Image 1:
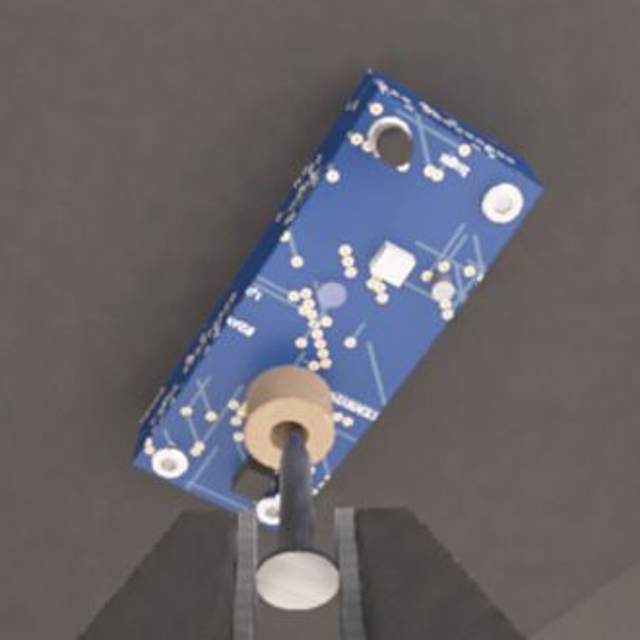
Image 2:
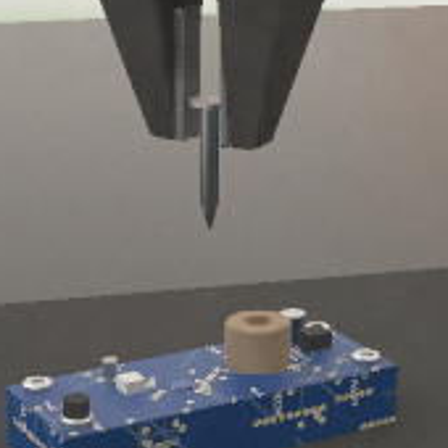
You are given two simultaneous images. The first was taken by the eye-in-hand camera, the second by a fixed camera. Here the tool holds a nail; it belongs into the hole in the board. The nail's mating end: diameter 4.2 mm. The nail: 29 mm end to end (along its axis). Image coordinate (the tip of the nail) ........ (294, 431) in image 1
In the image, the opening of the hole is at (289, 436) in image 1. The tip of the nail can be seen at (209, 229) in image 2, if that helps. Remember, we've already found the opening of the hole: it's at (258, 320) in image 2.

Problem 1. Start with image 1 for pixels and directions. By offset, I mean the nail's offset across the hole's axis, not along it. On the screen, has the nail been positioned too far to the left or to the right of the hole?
It has been positioned too far to the right.
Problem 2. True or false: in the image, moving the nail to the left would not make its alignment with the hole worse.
True
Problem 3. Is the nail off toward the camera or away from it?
toward
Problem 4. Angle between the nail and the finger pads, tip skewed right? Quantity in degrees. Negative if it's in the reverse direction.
0.0
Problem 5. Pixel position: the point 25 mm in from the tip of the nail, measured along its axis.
(297, 557)
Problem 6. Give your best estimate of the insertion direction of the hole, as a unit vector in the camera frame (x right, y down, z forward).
[-0.01, -0.27, 0.96]
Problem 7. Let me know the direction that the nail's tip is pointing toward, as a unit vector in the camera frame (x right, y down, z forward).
[-0.01, -0.27, 0.96]
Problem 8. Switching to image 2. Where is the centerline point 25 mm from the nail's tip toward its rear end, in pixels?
(209, 118)
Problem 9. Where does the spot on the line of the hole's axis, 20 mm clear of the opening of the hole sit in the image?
(259, 240)
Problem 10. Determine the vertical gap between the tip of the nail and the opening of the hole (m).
0.0280 m
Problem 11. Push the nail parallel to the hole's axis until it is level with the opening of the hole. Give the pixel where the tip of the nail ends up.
(209, 347)
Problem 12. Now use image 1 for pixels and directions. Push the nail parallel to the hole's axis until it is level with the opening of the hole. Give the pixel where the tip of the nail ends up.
(293, 330)
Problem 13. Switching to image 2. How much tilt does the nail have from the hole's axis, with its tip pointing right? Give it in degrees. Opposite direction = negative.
0.0
